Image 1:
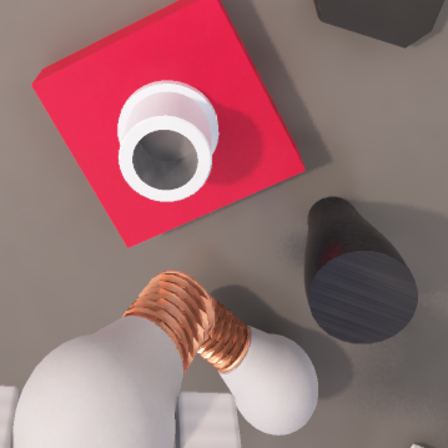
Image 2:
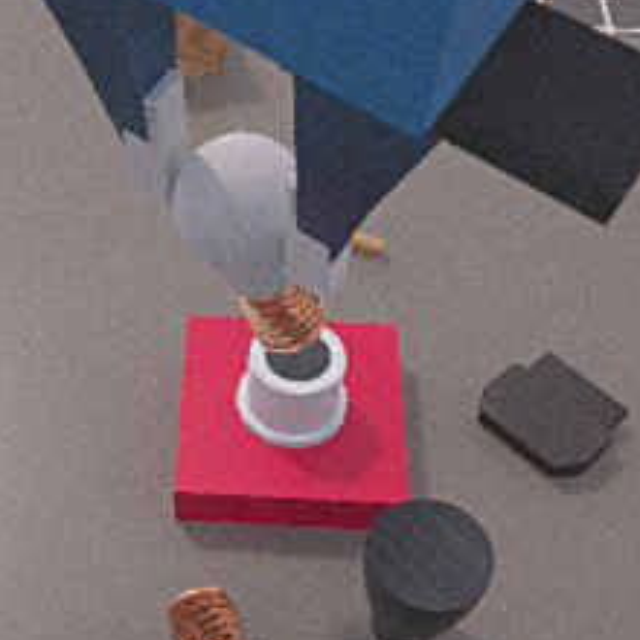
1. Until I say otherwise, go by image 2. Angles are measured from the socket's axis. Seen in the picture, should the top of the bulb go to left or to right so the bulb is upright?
right
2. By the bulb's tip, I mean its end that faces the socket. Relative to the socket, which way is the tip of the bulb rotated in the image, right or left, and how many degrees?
Right, 23.4 degrees
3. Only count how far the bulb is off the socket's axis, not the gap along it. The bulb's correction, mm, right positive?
1.6 mm
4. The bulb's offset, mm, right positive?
-1.6 mm
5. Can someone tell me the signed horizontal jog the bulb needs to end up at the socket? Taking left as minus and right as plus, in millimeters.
+1.6 mm
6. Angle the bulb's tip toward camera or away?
away
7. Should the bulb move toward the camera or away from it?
away
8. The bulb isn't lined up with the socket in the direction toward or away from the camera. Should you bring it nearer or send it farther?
Farther
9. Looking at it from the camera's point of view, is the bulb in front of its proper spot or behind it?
front
